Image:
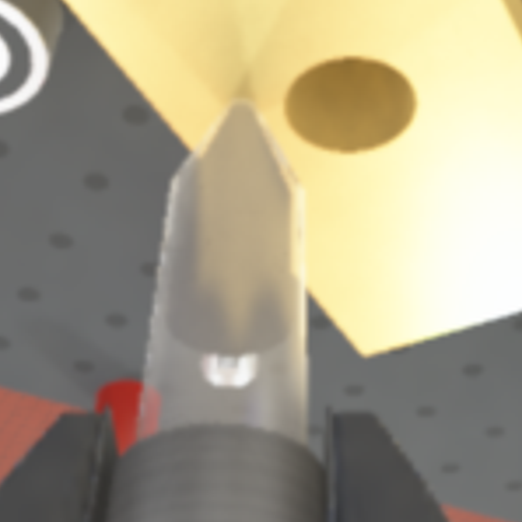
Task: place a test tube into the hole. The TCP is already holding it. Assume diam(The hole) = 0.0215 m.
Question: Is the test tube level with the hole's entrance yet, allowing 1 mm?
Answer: Yes

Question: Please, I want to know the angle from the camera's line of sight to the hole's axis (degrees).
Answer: 46°

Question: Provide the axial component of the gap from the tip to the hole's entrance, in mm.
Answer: 0.2 mm

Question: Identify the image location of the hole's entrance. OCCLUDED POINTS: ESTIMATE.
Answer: (350, 106)

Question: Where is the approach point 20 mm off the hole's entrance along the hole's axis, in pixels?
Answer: (359, 212)

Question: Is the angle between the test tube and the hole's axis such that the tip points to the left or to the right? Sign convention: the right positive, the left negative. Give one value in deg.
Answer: 0

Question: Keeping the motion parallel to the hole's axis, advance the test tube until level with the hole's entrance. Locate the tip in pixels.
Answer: (242, 107)
